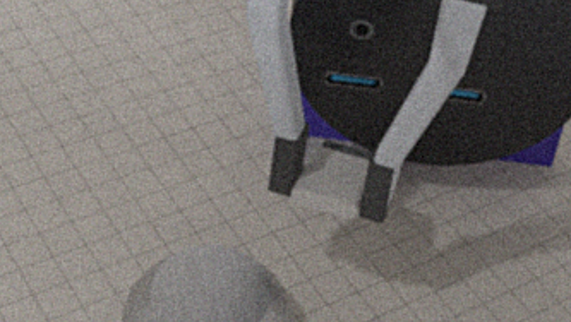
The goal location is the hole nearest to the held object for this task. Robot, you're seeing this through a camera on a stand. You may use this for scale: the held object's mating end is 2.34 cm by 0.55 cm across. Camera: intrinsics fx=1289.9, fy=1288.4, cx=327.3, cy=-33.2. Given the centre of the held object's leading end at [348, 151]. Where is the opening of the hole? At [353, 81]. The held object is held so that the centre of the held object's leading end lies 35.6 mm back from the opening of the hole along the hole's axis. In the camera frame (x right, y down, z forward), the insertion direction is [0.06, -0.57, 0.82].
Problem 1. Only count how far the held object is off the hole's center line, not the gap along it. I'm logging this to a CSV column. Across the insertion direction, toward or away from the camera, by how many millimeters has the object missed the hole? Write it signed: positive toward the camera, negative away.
-8.7

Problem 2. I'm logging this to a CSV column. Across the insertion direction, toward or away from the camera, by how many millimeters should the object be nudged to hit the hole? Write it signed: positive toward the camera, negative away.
8.7
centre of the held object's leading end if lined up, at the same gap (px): [349, 135]
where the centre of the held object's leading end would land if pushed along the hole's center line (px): [352, 96]
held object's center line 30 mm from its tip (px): [329, 191]
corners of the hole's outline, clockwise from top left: [326, 72], [381, 79], [379, 90], [325, 83]

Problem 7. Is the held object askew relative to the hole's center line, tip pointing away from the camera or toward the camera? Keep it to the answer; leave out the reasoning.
away

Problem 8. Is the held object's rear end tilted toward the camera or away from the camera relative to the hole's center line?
toward
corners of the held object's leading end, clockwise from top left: [322, 138], [376, 153], [374, 163], [321, 149]

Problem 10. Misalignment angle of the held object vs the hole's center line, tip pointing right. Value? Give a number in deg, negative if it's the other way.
12

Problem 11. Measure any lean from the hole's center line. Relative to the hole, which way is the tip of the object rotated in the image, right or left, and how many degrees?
Right, 12 degrees
